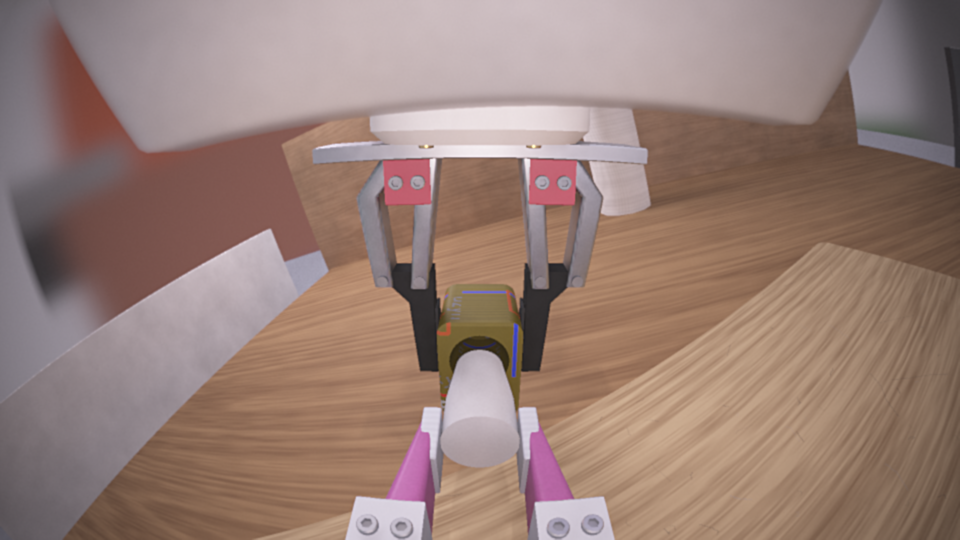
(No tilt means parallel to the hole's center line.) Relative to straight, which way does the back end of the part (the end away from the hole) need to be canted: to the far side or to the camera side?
Camera side
